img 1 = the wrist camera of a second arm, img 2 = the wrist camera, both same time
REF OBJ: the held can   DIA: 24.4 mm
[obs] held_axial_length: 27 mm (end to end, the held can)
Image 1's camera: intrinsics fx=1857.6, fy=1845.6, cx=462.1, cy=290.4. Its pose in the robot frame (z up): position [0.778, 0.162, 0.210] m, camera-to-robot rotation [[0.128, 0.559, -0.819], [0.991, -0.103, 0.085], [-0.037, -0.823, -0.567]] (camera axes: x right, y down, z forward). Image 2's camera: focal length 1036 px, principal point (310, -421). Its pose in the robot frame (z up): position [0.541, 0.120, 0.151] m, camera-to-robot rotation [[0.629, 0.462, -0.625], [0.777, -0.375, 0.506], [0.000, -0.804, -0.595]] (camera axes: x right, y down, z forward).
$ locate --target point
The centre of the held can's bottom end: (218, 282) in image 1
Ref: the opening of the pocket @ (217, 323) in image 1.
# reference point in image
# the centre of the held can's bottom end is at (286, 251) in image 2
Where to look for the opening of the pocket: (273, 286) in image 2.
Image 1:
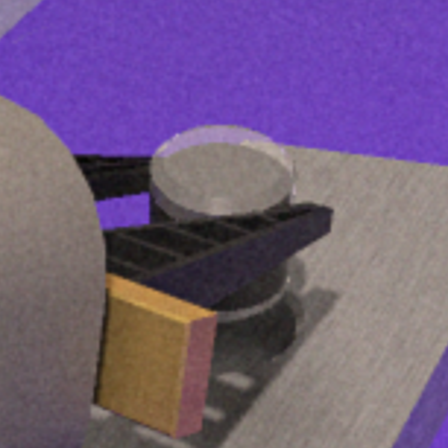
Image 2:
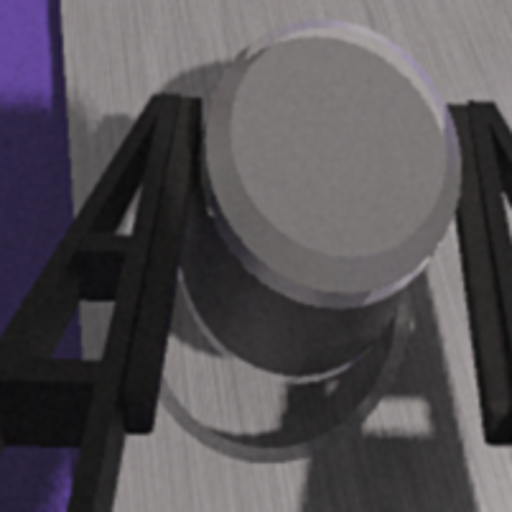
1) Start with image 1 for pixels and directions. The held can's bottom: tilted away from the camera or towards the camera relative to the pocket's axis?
away

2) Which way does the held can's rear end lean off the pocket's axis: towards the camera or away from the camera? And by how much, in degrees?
towards, 8°
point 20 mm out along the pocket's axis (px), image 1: (204, 230)
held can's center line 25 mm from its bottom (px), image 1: (223, 171)
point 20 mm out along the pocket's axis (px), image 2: (269, 207)
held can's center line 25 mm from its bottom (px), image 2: (334, 144)
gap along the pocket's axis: 9 mm
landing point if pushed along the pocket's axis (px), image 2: (287, 286)
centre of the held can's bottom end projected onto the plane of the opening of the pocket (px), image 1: (224, 325)
